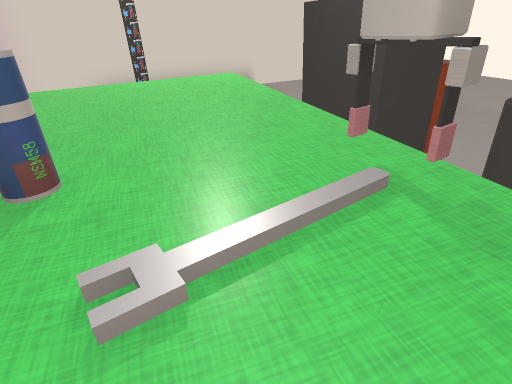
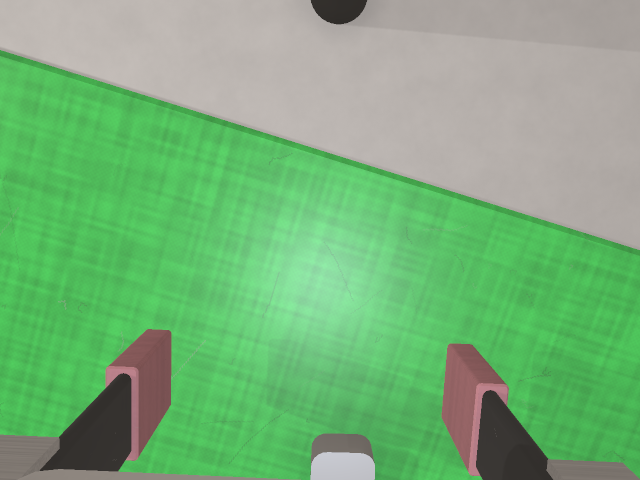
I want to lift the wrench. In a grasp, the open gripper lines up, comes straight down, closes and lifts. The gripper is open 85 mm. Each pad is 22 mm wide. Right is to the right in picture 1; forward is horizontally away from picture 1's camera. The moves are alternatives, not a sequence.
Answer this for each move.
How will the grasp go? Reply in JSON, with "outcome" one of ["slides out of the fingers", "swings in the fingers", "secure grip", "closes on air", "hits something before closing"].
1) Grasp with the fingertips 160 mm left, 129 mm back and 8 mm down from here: {"outcome": "closes on air"}
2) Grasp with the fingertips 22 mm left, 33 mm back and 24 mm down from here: {"outcome": "swings in the fingers"}
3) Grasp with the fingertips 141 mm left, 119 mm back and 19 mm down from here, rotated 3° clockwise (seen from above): {"outcome": "secure grip"}
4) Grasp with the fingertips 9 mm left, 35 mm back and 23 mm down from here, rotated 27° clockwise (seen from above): {"outcome": "slides out of the fingers"}
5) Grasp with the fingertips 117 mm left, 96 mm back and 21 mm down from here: {"outcome": "secure grip"}
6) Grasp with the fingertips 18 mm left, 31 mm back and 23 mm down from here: {"outcome": "swings in the fingers"}
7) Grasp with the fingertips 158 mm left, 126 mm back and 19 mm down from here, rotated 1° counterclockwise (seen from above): {"outcome": "secure grip"}
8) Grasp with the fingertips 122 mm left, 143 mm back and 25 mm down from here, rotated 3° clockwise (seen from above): {"outcome": "hits something before closing"}
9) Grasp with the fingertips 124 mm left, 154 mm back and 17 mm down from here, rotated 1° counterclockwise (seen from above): {"outcome": "hits something before closing"}
